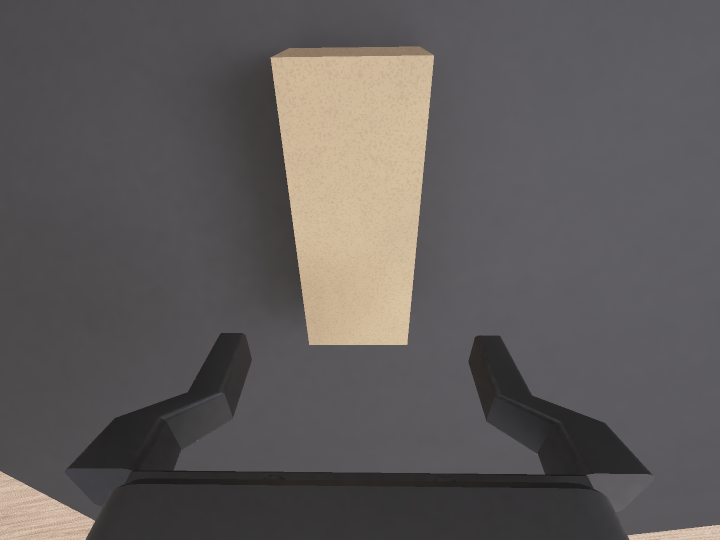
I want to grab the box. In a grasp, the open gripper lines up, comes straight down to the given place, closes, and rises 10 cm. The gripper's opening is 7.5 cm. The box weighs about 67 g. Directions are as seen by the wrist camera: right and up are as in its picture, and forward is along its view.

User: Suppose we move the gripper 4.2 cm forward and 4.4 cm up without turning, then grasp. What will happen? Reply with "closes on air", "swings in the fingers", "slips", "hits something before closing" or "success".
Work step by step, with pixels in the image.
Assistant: Open fingertips: [277, 231] and [442, 233]
Their height above the table: 3.0 cm
Way in: clear.
The fingers overlap it by 0.6 cm from their tips.
Width at the pads: 5.3 cm
Once gripped, the pads press on it head-on.
Weight: about 67 g
Center of mass: [356, 217], 0.2 cm horizontally from the middle of where it's gripped
The pads can hold that.
Answer: success

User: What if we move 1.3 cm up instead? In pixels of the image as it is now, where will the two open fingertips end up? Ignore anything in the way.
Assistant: [249, 310] and [471, 312]

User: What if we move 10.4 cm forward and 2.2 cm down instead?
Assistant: [300, 347] and [419, 349]

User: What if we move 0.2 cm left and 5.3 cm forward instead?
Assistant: [278, 324] and [432, 325]

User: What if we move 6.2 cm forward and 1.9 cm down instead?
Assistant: [286, 360] and [433, 361]
